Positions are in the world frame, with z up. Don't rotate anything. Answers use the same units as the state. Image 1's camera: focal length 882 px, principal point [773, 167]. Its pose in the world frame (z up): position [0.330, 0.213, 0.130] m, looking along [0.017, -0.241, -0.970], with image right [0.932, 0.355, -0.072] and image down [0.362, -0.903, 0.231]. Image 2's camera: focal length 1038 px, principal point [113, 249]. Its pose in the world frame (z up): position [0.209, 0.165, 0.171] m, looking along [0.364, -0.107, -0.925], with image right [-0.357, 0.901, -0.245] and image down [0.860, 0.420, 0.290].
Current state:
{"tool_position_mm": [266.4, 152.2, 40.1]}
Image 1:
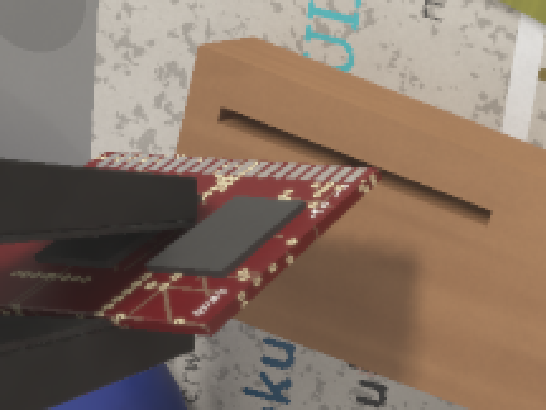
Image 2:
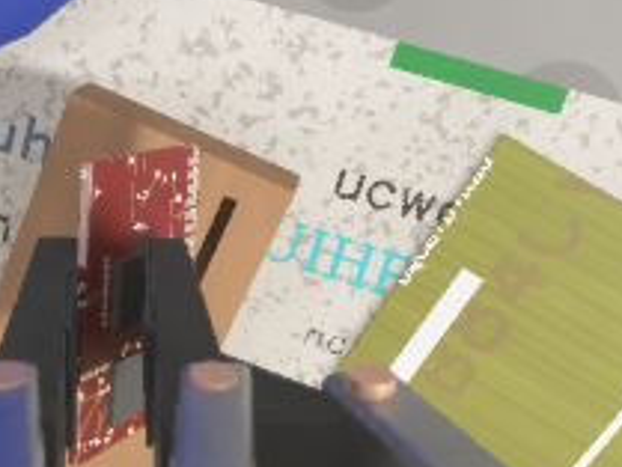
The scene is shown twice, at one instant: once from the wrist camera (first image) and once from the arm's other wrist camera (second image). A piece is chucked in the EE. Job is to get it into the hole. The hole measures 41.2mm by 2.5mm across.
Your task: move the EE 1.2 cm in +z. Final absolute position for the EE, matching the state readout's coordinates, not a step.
[266.4, 152.2, 52.1]
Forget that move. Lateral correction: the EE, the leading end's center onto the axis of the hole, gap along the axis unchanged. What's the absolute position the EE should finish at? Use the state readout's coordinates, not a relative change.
[276.1, 153.0, 40.1]
